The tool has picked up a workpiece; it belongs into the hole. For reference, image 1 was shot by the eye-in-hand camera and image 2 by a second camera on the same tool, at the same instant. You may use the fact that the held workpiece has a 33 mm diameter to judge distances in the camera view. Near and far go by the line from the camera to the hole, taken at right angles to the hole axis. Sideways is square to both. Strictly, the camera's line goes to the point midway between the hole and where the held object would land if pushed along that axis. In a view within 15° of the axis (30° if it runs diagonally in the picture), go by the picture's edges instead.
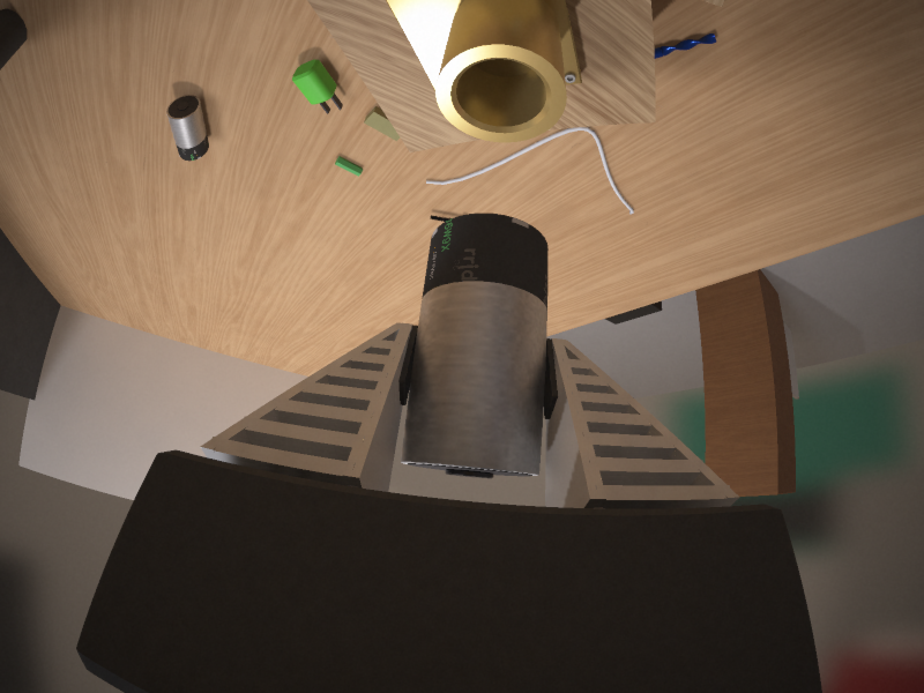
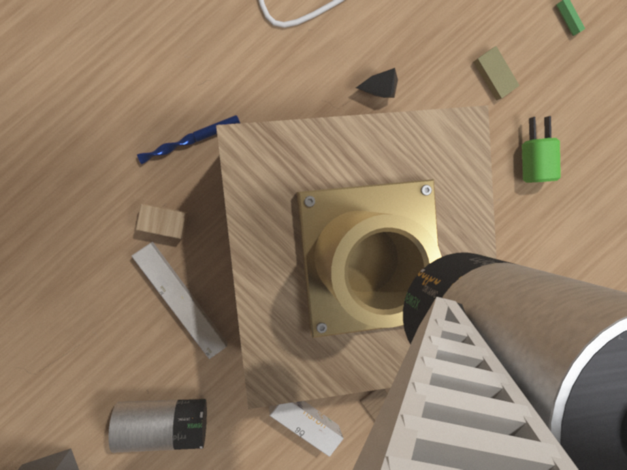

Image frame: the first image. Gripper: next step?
It's lined up and straight, so guide it straight in.
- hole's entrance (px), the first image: [501, 97]
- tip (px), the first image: [489, 246]
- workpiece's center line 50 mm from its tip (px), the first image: [473, 426]
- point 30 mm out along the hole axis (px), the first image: [496, 153]
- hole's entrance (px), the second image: [387, 271]
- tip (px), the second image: [460, 312]
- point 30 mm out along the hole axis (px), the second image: [412, 285]
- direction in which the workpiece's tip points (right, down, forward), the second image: [-0.13, -0.09, 0.99]
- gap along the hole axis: 67.0 mm
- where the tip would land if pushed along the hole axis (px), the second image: [387, 271]
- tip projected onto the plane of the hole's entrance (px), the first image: [501, 97]
